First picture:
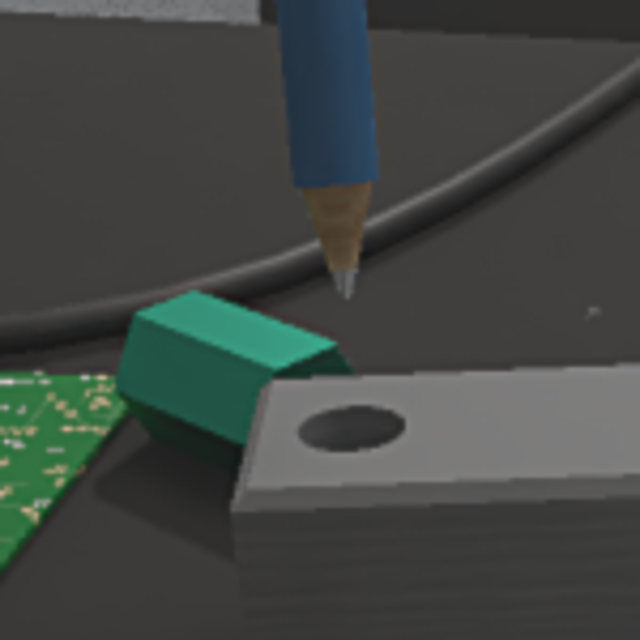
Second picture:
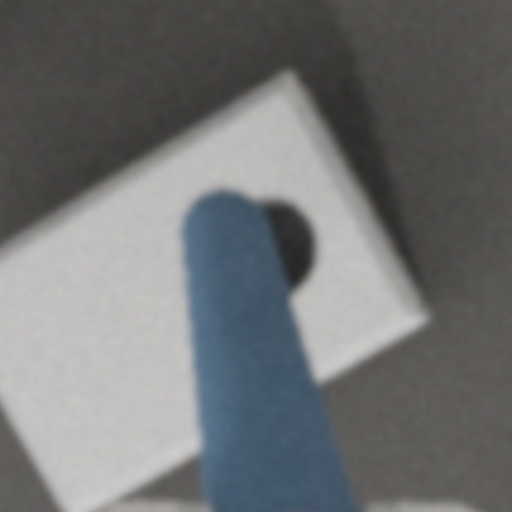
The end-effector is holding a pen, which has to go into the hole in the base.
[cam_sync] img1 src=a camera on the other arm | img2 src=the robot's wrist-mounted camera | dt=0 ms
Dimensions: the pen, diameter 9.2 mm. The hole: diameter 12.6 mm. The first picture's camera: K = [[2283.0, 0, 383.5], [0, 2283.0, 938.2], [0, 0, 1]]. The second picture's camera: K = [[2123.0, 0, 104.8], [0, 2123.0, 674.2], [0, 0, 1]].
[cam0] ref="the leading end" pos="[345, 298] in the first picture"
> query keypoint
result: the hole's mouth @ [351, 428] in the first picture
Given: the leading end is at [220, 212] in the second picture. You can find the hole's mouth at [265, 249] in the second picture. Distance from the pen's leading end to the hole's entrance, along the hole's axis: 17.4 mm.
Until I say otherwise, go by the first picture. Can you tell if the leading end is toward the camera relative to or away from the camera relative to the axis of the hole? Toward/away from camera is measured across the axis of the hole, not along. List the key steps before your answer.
Leading end at [345, 298], hole at [351, 428]
Gap along the axis ≈ 17.4 mm
Pushed straight in, it lands at [358, 447]
Its miss has a component of 18.9 px toward the camera
Scale that way ≈ 3.69 px/mm
Offset = 18.9 / 3.69 = 5.1 mm
=> Toward
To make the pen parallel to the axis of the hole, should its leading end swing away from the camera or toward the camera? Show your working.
If it were straight, the pen would be seen about 69° from end-on
It's seen about 83° from end-on
Its rear end leans 83 - 69 = 14° away from the camera, so its leading end points toward the camera
=> Away
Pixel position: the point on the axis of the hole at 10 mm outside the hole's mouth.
[344, 345]
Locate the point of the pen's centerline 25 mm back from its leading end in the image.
[324, 51]
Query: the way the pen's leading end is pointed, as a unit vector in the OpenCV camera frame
[0.08, 0.92, 0.39]
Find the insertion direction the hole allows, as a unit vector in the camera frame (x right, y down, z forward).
[0.07, 0.80, 0.60]
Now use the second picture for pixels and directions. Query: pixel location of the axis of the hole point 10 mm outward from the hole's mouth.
[257, 248]
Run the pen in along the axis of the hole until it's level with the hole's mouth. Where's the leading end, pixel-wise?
[236, 216]
